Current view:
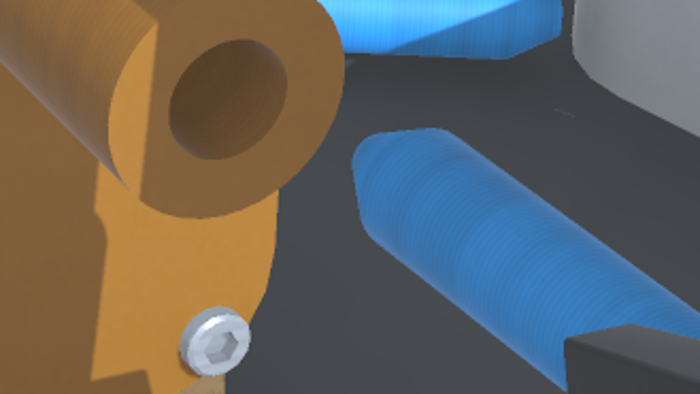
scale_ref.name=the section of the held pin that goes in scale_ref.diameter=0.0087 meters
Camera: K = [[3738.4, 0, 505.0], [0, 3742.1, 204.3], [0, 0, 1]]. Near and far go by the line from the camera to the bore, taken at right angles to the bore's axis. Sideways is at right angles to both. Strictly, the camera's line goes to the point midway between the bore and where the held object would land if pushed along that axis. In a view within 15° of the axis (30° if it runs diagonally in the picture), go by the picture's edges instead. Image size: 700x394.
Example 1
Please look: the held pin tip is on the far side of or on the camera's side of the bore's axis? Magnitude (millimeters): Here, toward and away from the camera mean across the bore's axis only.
6.0 mm to the far side
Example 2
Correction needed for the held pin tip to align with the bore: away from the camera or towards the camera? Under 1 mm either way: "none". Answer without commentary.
towards
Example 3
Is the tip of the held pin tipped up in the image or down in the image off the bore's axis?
down
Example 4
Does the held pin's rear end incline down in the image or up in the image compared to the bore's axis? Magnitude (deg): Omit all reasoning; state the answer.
3° up
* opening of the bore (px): (228, 100)
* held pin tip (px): (374, 157)
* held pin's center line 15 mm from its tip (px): (498, 251)
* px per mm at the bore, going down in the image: 15.1
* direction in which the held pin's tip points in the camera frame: [-0.54, -0.40, 0.74]
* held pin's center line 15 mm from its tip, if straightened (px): (493, 264)
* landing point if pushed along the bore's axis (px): (316, 105)
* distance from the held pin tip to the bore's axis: 7.0 mm
